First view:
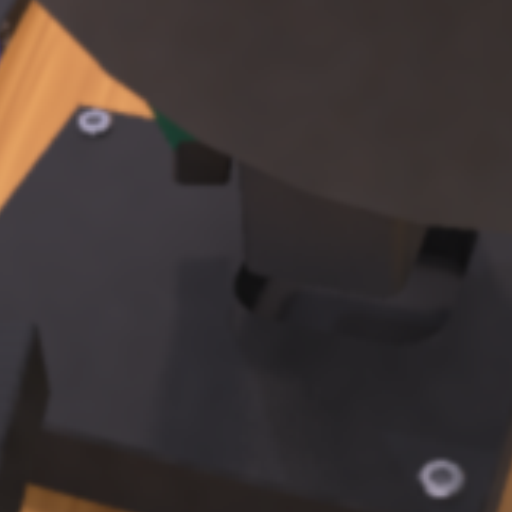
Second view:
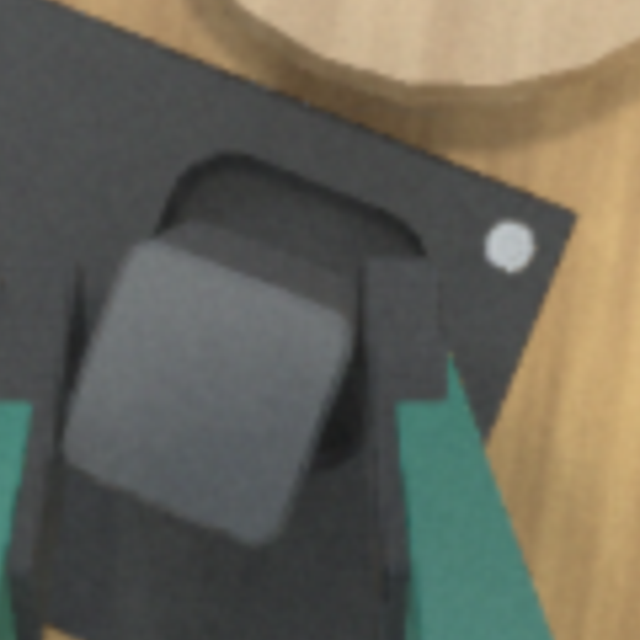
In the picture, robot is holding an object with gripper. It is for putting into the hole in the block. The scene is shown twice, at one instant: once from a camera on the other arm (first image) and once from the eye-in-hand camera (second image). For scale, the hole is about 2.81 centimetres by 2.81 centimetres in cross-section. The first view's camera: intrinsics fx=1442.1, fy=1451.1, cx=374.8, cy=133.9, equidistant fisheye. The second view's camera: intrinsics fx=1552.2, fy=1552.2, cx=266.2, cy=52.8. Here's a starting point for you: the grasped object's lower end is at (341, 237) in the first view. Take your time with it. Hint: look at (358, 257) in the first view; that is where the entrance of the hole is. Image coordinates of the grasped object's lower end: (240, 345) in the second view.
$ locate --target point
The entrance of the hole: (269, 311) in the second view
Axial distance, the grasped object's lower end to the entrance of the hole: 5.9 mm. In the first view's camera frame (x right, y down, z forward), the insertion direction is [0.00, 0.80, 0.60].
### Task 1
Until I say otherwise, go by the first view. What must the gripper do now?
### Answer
It's lined up and straight, so slide it straight in.

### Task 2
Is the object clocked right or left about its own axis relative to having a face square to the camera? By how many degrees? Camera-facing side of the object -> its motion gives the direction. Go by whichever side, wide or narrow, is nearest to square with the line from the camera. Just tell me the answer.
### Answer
17° left

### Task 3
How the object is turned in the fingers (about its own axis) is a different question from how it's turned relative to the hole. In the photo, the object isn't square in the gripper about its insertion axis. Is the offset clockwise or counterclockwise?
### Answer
Clockwise

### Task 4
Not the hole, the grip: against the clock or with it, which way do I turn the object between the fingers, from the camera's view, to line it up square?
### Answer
against

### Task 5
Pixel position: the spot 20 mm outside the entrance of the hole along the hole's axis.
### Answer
(357, 133)

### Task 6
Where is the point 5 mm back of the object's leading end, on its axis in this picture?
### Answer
(340, 206)

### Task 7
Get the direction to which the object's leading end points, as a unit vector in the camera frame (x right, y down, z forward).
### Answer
[0.00, 0.80, 0.60]

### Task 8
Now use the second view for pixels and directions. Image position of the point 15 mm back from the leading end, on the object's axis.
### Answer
(220, 369)

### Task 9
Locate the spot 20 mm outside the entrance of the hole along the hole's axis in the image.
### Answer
(247, 339)

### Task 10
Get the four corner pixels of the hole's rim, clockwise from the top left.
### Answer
(194, 131), (449, 236), (345, 494), (92, 385)

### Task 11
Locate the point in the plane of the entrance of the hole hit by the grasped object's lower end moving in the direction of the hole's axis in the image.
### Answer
(247, 336)

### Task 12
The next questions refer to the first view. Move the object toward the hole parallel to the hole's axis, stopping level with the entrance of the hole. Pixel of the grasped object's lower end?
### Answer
(342, 272)

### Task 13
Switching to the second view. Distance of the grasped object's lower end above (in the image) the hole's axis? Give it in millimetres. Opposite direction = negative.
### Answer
-2.6

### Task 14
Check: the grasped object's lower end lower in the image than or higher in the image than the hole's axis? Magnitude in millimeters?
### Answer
2.6 mm lower
